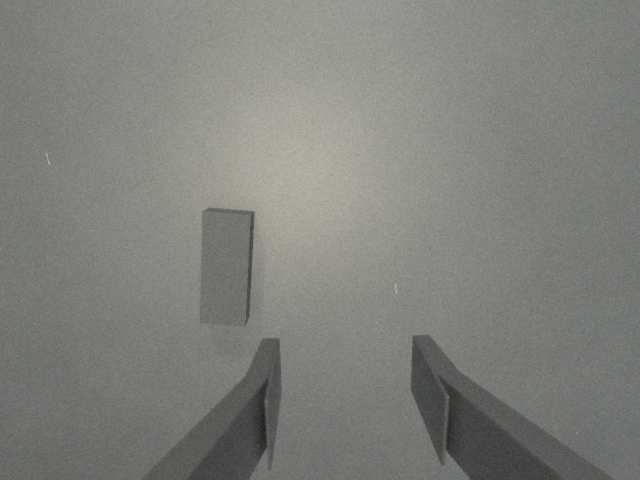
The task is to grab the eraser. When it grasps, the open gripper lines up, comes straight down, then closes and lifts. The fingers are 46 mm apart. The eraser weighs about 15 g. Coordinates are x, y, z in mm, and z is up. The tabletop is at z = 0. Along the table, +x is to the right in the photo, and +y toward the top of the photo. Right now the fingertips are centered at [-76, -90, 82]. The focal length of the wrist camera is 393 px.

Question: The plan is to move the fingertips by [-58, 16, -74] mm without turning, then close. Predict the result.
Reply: It's held firmly, and lifts cleanly.

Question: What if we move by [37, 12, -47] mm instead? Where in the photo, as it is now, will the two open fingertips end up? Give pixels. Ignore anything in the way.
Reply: [368, 288] and [467, 286]

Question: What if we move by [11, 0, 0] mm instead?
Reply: [312, 365] and [443, 362]

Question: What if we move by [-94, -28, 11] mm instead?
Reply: [1, 458] and [139, 455]

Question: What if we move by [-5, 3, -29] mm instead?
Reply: [275, 322] and [384, 319]

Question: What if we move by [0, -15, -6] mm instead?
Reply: [283, 393] and [405, 391]

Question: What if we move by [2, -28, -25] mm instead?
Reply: [291, 394] and [397, 391]

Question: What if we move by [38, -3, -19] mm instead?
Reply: [380, 347] and [494, 344]

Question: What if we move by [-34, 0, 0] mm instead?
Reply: [184, 366] and [316, 363]
